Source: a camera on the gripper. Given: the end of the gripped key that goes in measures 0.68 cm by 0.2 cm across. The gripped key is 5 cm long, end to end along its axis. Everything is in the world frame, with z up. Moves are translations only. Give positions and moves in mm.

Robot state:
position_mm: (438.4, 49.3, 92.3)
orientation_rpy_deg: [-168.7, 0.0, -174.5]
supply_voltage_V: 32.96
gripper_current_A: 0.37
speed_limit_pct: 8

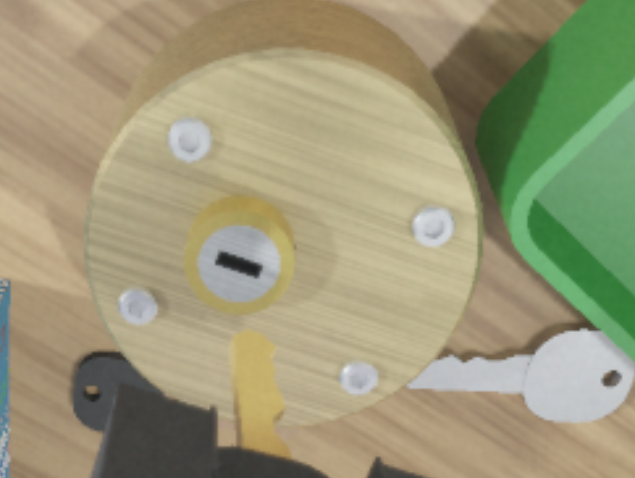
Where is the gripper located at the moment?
(438.4, 49.3, 92.3)
